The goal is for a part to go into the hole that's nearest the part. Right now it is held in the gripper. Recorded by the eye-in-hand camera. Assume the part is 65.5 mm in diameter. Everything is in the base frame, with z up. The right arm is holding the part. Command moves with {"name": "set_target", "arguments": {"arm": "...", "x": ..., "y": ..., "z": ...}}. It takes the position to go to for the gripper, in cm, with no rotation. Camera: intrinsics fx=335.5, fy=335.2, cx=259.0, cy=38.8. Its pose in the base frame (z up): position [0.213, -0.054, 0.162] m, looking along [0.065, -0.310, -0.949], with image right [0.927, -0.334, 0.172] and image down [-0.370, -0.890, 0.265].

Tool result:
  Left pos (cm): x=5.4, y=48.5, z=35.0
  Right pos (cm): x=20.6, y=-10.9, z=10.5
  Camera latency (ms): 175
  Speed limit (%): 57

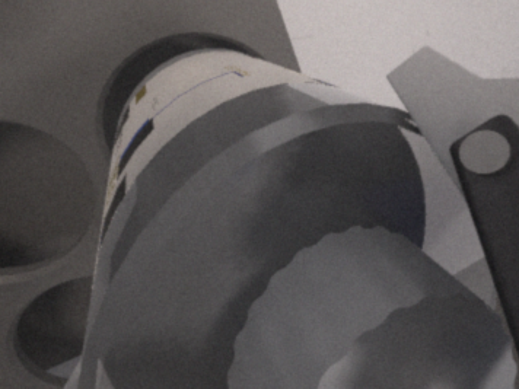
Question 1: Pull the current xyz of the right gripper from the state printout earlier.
x=20.6, y=-10.9, z=10.5
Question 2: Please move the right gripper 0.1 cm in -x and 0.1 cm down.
{"name": "set_target", "arguments": {"arm": "right", "x": 20.5, "y": -10.9, "z": 10.4}}
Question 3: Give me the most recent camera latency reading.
175 ms
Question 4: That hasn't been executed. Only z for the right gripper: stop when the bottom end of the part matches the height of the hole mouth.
{"name": "set_target", "arguments": {"arm": "right", "x": 20.6, "y": -10.9, "z": 9.7}}
